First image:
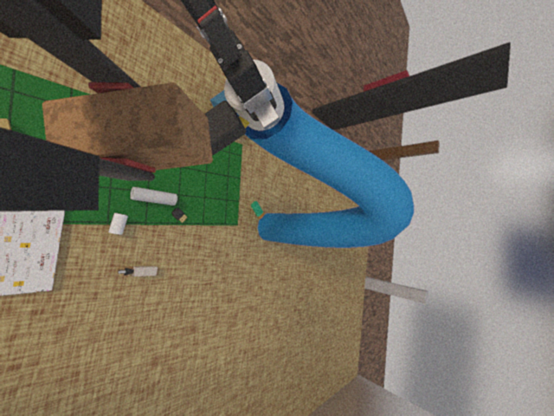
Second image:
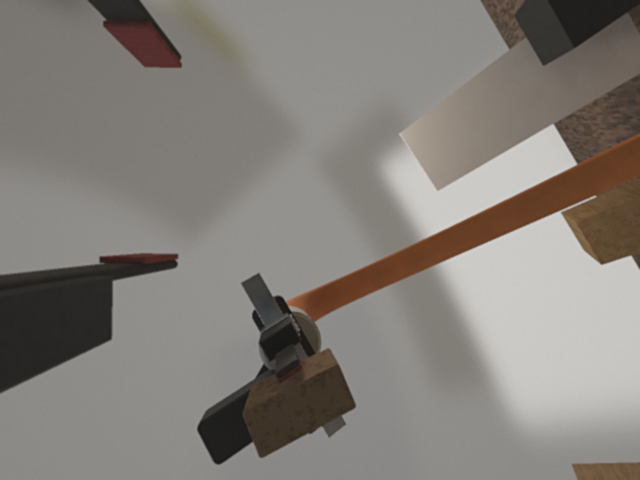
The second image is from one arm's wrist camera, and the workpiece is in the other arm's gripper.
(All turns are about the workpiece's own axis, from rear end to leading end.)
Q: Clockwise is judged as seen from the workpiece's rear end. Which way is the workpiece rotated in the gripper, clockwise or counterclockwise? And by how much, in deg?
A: 7.6° counterclockwise
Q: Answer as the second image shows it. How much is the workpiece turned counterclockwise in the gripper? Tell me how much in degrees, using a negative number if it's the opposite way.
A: -7.6
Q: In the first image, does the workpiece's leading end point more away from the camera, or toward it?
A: Away
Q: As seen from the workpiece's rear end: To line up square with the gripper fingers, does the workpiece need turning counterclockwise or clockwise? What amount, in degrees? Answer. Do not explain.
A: 7.6° clockwise
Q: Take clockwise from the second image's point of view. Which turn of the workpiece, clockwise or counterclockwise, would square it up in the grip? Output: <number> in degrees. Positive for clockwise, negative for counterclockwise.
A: -7.6
